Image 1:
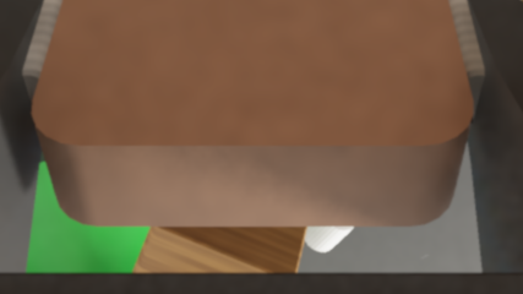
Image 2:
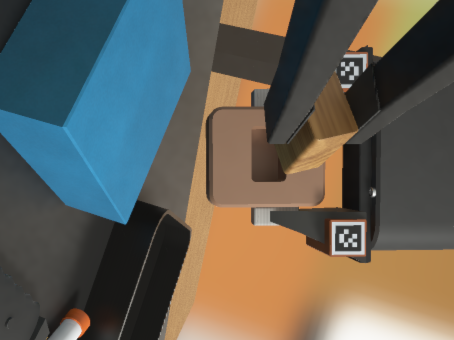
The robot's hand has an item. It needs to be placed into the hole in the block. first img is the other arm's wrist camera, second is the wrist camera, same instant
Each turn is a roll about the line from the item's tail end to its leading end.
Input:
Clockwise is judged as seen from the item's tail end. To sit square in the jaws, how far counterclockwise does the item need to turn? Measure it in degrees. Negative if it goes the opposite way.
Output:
-13

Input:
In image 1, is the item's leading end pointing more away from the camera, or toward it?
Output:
toward
